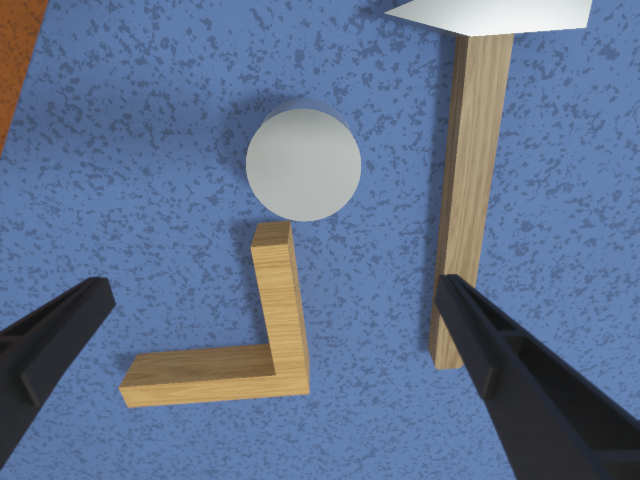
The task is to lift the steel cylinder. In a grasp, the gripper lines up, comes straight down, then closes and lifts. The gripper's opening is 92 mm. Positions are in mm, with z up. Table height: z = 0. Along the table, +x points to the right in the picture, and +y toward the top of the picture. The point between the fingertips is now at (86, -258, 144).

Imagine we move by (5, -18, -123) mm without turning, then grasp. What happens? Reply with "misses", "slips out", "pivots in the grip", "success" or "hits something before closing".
slips out
